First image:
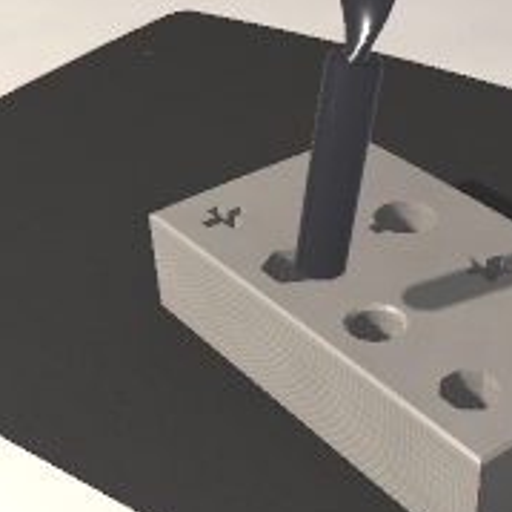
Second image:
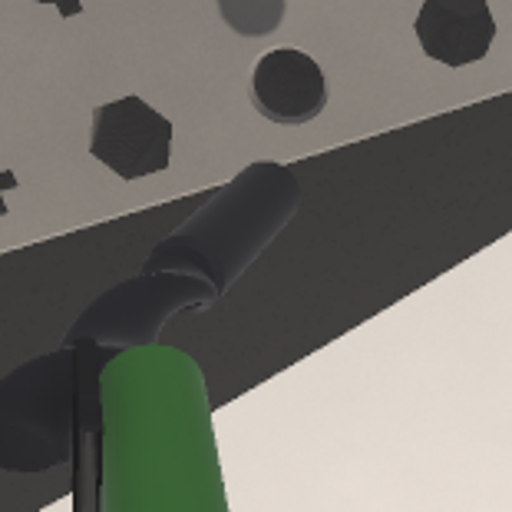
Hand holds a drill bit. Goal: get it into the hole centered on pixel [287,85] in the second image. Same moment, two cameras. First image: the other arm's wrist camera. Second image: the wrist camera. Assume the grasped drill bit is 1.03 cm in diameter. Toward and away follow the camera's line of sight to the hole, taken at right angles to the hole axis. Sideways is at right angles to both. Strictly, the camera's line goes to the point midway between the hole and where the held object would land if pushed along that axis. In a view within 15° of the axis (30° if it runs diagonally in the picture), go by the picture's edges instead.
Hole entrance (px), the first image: [375, 322]
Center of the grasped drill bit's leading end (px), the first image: [319, 270]
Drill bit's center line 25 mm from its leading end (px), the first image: [338, 154]
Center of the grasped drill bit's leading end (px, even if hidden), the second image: [268, 192]
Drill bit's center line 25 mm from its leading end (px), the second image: [225, 235]
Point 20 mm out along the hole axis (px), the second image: [262, 133]
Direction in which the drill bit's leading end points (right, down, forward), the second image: [0.39, -0.20, 0.90]
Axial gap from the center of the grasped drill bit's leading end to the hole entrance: 15.1 mm
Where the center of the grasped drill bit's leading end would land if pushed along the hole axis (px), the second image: [286, 153]
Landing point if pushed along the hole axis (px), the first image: [321, 332]
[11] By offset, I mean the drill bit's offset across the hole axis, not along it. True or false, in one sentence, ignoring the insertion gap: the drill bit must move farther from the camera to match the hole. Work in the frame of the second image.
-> False, it must not move farther from the camera.
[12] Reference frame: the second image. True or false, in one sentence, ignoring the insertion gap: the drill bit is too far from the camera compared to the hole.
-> True, it is too far from the camera.
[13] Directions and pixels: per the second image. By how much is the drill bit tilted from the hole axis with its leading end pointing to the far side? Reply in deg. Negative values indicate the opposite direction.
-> +9
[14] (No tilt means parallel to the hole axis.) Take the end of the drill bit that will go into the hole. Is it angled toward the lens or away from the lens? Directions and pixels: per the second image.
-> Away from the lens
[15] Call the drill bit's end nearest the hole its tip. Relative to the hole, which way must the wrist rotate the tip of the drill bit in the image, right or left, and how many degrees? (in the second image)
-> Left, 7 degrees
